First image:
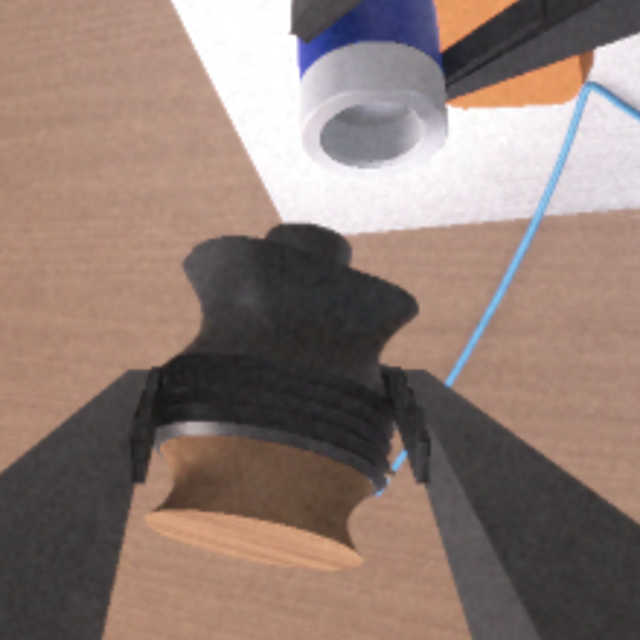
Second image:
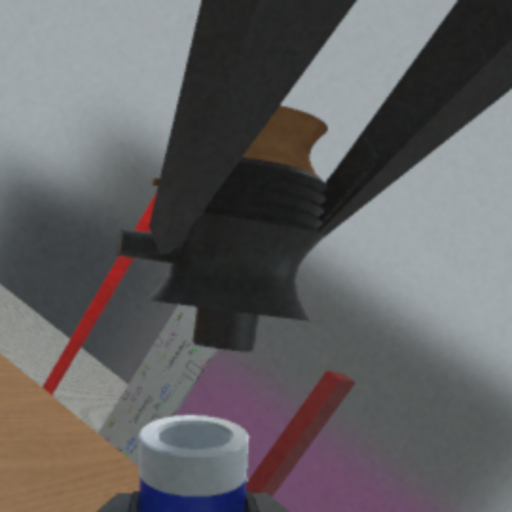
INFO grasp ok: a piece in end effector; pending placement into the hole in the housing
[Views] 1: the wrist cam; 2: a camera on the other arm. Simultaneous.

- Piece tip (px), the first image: [309, 242]
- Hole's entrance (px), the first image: [374, 136]
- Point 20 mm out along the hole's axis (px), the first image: [381, 247]
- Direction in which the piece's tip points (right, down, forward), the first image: [0.19, -0.90, 0.39]
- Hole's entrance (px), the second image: [194, 433]
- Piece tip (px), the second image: [223, 347]
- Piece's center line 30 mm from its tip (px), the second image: [242, 202]
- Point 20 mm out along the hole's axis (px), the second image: [196, 340]
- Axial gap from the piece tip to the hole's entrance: 16.3 mm
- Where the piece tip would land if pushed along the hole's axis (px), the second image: [219, 418]
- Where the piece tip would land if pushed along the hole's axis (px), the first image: [306, 155]
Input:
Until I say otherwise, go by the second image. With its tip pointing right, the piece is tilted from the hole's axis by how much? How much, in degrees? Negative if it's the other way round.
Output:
-6
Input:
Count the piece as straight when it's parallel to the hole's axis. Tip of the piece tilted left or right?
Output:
Left
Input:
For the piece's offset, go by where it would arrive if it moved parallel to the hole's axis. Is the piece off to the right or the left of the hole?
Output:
It's off to the right.
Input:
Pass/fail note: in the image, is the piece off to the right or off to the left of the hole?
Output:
Off to the right
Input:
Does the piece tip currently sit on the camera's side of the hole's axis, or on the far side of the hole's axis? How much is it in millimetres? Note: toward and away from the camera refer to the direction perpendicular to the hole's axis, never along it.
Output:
Far side, 9.9 mm
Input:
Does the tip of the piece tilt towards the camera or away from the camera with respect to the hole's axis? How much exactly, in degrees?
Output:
Towards, 11°
